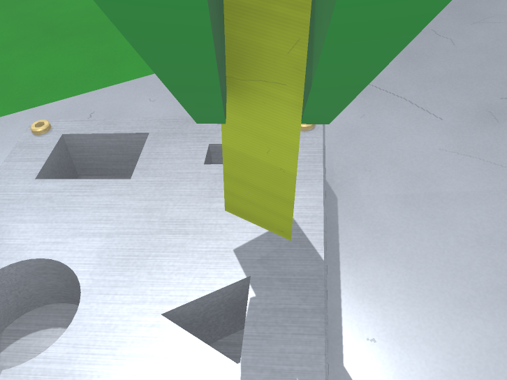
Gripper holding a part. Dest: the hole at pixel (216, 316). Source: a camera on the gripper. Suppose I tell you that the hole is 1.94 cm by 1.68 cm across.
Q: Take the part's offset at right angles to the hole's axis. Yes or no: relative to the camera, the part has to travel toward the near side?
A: Yes
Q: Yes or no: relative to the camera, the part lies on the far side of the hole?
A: Yes
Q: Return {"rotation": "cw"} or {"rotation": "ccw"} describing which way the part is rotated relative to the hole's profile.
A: {"rotation": "ccw"}
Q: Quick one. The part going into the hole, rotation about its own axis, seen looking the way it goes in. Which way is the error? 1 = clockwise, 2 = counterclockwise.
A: 2
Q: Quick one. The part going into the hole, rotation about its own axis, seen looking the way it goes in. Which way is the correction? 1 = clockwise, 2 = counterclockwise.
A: 1
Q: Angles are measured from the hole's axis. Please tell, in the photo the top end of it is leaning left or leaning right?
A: right
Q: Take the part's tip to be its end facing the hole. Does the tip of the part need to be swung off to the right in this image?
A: Yes.
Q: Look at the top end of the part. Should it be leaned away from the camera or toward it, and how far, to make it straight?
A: Away from the camera, 4 degrees
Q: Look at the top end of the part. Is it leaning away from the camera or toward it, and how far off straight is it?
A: Toward the camera, 4 degrees
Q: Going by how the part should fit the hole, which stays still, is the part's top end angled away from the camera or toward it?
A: The top end is angled 4 degrees toward the camera.
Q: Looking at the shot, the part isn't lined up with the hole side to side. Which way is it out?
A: Right
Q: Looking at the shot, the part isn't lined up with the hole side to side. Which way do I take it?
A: Left
